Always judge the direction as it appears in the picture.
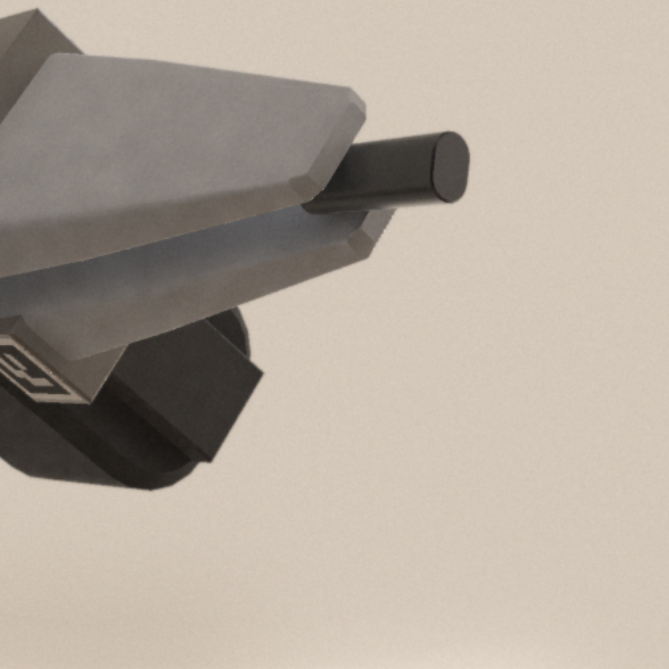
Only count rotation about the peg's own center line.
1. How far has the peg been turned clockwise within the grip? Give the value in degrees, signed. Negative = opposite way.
-28
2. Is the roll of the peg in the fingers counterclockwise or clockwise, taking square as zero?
Counterclockwise
